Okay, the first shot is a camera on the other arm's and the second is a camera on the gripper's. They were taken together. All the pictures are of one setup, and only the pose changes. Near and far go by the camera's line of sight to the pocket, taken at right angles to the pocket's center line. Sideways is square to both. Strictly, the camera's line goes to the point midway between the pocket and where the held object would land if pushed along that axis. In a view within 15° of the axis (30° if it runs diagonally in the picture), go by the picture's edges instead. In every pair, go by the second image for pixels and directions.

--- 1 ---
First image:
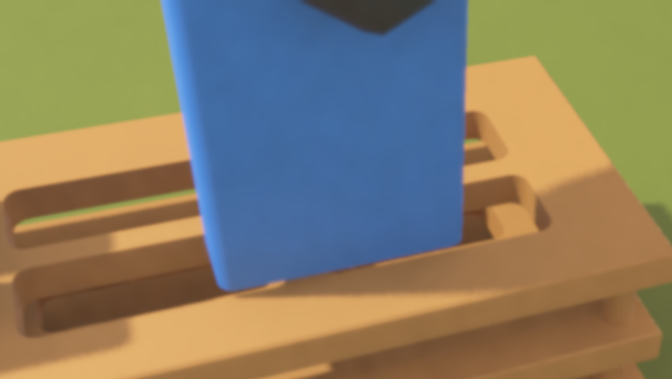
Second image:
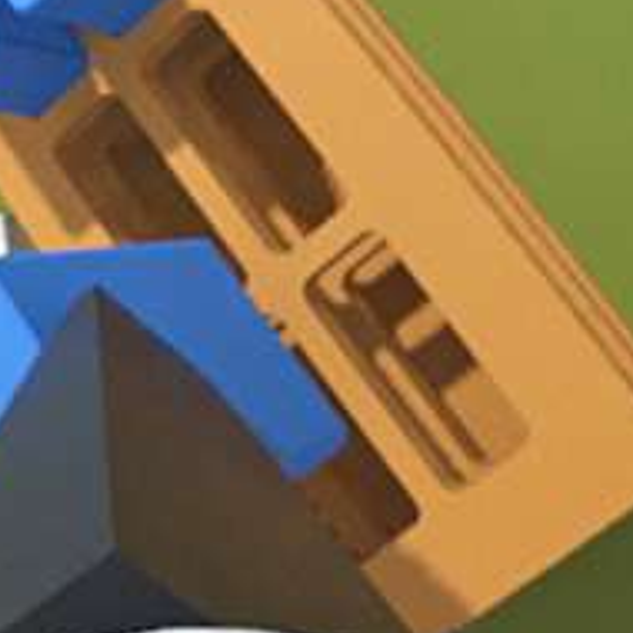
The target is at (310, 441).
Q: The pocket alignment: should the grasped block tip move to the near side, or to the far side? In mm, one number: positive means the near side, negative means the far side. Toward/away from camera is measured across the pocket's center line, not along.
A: 5

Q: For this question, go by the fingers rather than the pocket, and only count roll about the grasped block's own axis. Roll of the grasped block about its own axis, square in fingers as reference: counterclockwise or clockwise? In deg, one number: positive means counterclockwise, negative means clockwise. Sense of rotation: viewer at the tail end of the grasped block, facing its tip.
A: 0

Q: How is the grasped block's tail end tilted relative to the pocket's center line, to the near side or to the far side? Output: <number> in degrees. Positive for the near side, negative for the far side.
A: 0

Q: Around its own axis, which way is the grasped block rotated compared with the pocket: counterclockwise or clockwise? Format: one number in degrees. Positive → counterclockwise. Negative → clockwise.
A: 0
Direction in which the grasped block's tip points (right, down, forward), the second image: [0.42, 0.06, 0.90]
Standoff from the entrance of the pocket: 1 mm

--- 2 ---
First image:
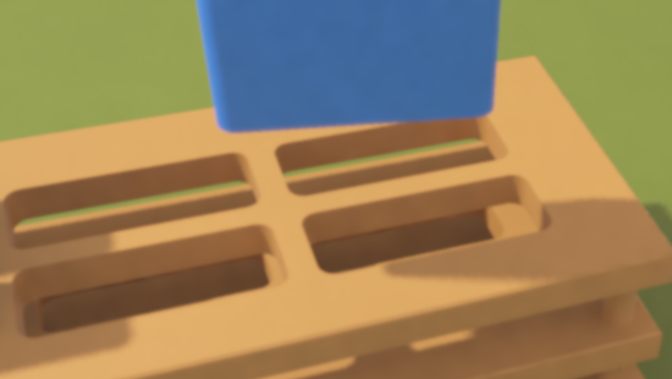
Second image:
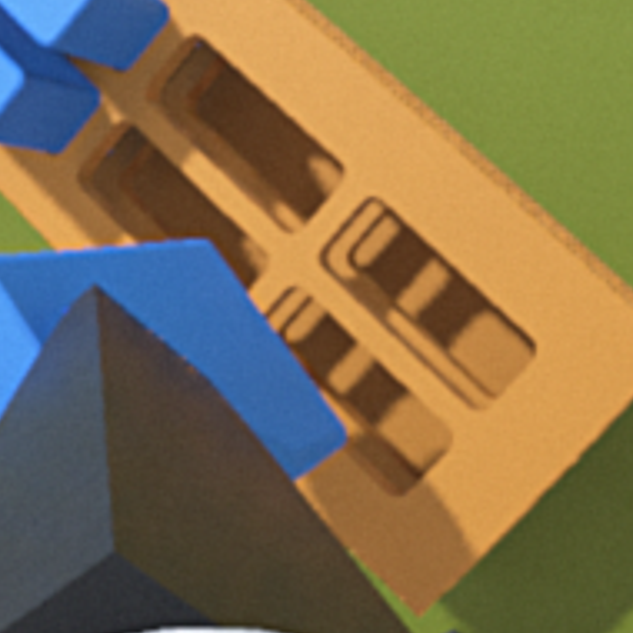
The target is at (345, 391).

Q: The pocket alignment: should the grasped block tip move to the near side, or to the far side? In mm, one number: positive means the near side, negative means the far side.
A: 6

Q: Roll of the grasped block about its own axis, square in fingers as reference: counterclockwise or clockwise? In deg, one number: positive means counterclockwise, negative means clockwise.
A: 0

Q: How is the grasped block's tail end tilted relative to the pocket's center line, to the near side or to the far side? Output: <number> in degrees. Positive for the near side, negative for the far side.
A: -4

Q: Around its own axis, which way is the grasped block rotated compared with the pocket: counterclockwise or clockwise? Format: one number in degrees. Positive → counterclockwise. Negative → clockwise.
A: -10
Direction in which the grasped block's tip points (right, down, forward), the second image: [0.42, 0.06, 0.90]
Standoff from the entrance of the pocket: 25 mm
